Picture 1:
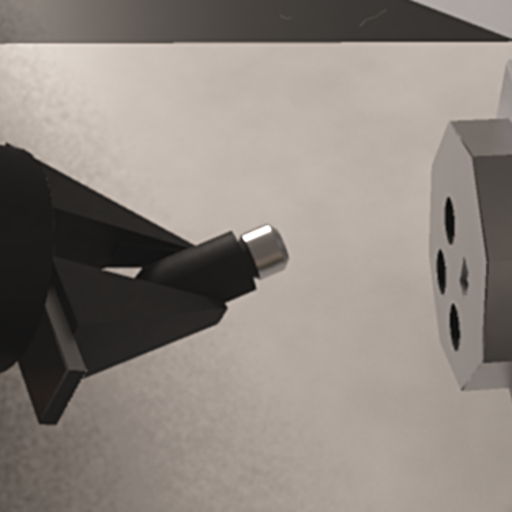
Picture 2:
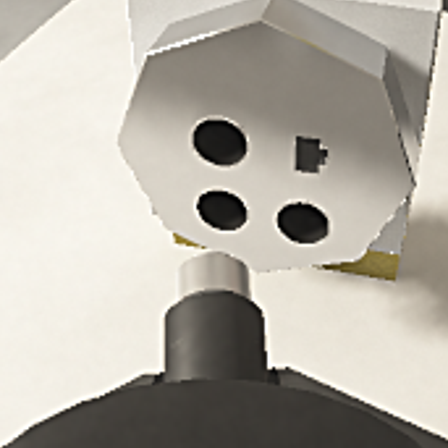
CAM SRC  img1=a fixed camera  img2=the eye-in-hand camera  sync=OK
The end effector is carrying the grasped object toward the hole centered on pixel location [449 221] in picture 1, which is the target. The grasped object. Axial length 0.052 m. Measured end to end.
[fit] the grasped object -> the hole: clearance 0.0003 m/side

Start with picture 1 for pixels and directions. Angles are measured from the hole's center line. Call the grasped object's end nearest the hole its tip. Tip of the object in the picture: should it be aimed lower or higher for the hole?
lower
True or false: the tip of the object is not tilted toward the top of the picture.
False
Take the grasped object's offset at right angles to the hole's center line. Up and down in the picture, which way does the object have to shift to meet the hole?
Up
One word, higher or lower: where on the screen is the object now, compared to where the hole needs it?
lower
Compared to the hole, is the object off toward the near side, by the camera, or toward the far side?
Toward the near side, 17 mm.
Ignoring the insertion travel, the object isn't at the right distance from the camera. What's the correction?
Move it farther from the camera.
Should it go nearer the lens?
No
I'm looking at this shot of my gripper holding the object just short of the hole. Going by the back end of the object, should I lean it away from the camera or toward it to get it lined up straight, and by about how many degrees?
Away from the camera, 4°
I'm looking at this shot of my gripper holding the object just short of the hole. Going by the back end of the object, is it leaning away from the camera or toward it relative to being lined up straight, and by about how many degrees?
Toward the camera, 4°
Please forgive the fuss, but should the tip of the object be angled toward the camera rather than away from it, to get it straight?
Yes
